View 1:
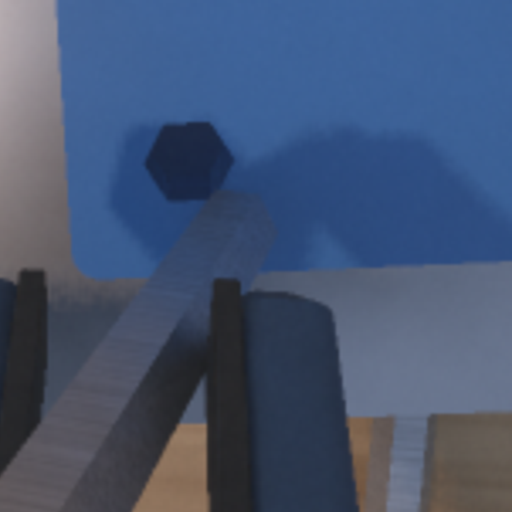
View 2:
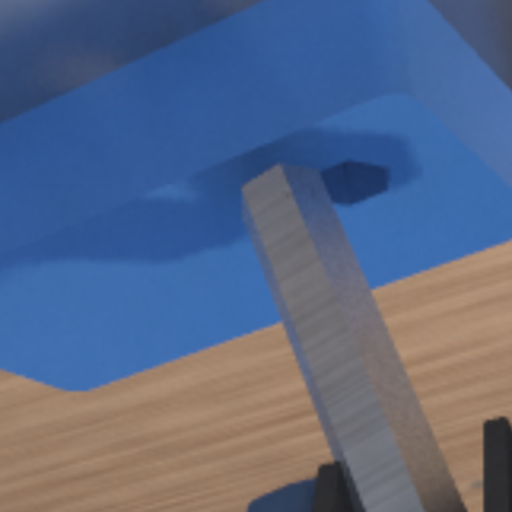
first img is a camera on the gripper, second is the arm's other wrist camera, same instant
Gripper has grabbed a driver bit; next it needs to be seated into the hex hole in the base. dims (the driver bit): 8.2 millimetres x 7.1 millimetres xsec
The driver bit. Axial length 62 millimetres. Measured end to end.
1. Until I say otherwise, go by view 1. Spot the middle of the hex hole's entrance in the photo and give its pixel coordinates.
(189, 161)

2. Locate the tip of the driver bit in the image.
(236, 226)

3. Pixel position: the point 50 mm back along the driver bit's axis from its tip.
(67, 492)

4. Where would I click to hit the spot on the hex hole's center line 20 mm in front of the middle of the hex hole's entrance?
(197, 223)

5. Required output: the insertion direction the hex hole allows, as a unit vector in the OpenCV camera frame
[0.04, -0.11, 0.99]

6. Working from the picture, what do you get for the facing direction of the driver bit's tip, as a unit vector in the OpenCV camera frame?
[0.30, -0.14, 0.94]

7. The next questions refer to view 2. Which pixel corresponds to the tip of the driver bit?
(277, 188)

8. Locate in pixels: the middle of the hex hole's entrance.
(348, 183)

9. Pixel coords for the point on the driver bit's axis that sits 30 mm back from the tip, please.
(397, 483)

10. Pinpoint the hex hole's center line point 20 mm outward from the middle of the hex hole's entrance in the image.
(377, 387)

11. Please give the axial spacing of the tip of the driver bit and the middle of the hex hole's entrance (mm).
1.4 mm

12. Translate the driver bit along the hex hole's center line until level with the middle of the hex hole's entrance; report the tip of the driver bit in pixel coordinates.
(276, 174)

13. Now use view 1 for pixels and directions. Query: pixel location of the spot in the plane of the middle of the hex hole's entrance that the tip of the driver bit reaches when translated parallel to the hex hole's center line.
(235, 221)

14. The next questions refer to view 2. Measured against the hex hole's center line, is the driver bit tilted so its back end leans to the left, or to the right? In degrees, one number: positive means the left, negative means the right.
-13

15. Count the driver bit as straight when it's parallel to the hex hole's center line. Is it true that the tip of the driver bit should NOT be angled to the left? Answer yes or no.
yes

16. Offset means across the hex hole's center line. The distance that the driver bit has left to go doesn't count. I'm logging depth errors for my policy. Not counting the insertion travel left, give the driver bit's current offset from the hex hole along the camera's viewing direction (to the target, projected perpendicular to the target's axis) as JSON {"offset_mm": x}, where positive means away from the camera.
{"offset_mm": -3.4}

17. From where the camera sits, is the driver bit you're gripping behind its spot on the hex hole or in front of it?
In front

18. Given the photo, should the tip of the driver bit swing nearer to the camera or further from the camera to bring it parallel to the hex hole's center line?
Nearer

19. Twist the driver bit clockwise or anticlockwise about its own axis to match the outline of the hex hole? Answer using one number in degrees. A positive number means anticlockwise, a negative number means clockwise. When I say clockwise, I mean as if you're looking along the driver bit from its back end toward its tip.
5

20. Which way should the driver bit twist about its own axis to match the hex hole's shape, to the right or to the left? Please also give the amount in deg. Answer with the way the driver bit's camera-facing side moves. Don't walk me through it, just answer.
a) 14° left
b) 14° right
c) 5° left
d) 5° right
c

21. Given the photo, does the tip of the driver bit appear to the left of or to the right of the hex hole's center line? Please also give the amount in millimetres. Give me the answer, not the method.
Left, 6.5 mm

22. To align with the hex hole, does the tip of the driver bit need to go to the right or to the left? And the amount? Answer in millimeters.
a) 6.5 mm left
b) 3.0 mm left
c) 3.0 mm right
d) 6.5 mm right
d
